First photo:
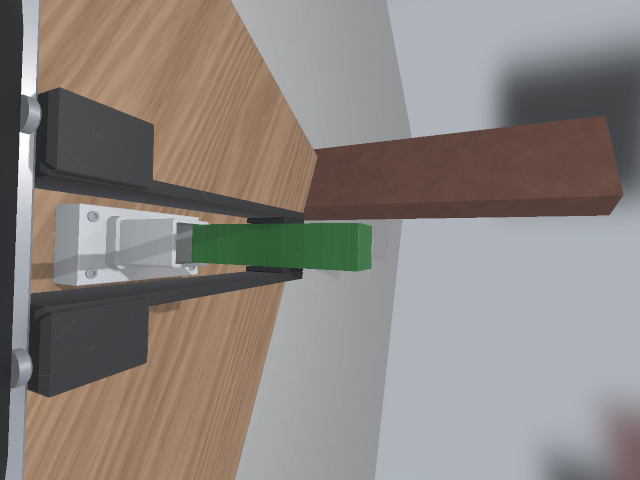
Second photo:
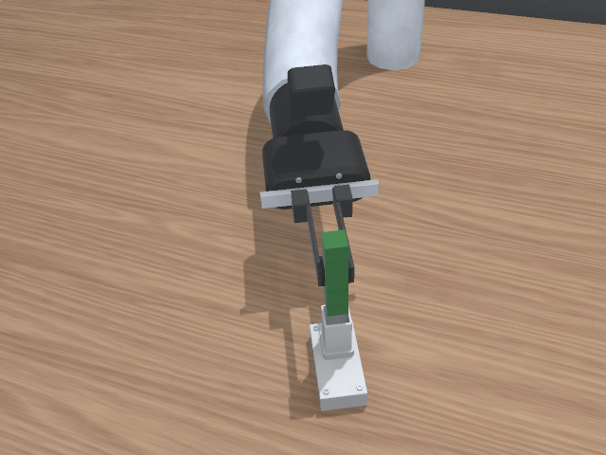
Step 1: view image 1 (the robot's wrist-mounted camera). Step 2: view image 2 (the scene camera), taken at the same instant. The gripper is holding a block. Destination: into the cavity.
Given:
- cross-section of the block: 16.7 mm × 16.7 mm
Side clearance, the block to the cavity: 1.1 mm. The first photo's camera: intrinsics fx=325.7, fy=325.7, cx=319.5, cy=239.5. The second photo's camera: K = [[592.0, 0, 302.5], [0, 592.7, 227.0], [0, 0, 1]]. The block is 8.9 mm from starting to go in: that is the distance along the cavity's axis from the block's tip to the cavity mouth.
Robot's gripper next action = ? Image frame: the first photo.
It's lined up and straight, so slide it straight in.

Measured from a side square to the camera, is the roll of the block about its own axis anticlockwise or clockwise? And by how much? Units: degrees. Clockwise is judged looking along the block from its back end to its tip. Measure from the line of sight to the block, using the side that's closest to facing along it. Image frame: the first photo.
0°
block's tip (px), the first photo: (205, 243)
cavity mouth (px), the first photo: (192, 243)
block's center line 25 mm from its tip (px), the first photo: (250, 244)
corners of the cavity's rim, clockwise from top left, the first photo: (176, 222), (207, 225), (206, 262), (175, 264)
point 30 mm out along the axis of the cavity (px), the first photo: (243, 244)
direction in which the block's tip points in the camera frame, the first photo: [-0.91, -0.01, 0.41]
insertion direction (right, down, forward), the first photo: [-0.91, -0.01, 0.41]
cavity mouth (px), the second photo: (336, 314)
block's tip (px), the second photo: (336, 306)
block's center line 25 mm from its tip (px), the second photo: (335, 286)
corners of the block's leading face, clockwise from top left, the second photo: (324, 299), (344, 297), (348, 314), (327, 316)
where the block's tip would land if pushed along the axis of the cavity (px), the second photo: (336, 313)
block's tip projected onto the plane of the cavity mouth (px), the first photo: (191, 243)
